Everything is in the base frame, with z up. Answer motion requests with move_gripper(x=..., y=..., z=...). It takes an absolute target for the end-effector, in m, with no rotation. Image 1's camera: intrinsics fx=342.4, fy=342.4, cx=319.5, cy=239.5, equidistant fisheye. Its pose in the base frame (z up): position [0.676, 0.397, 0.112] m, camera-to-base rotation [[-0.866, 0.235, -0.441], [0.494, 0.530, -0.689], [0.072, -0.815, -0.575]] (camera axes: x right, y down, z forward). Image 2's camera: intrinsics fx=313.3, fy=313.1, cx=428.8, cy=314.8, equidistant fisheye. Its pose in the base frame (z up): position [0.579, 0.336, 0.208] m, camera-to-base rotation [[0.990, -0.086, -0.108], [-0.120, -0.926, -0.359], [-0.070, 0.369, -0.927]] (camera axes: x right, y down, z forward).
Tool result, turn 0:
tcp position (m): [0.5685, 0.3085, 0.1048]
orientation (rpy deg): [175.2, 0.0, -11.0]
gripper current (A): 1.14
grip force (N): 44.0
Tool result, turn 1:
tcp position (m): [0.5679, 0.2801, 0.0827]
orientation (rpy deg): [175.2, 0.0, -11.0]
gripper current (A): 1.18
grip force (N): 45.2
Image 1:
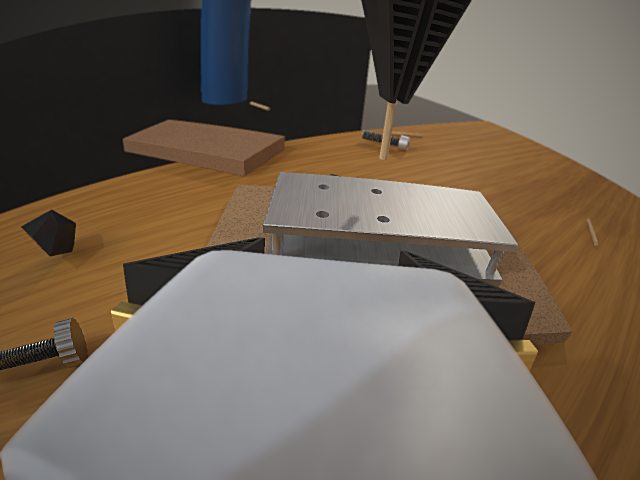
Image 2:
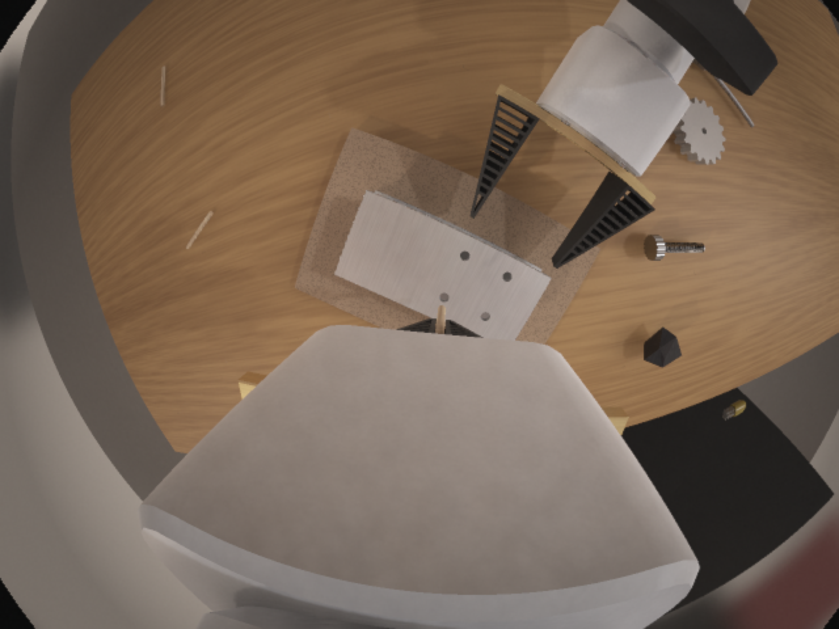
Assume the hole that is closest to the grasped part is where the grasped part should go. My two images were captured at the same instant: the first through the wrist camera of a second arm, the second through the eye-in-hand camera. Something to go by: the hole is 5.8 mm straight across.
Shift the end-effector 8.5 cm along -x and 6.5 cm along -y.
move_gripper(x=0.4829, y=0.2151, z=0.0827)
